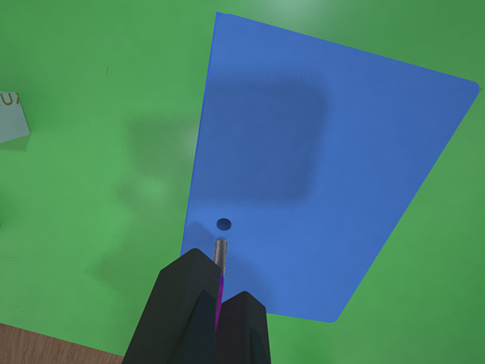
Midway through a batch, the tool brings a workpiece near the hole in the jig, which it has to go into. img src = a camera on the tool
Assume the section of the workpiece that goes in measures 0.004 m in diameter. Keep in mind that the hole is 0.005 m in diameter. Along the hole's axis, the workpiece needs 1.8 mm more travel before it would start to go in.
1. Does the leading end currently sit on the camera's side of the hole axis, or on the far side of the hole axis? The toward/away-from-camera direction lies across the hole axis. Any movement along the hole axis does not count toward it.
far side
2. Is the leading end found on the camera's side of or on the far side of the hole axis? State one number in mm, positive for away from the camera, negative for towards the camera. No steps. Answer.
6.1
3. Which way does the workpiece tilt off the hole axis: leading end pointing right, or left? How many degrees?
0°
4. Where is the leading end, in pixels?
(221, 242)
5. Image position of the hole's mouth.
(223, 224)
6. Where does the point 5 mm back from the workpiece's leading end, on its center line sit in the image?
(220, 253)
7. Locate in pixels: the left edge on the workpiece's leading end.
(215, 242)
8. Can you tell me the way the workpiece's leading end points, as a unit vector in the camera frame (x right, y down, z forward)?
[0.00, -0.43, 0.90]
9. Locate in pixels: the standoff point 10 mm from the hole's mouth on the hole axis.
(221, 245)
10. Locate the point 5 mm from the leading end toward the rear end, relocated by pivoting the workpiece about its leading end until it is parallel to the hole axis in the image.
(220, 253)
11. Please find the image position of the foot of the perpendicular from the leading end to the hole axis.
(223, 227)
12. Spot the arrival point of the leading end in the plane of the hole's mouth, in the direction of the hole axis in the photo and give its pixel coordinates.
(221, 239)
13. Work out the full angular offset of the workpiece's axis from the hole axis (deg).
0°
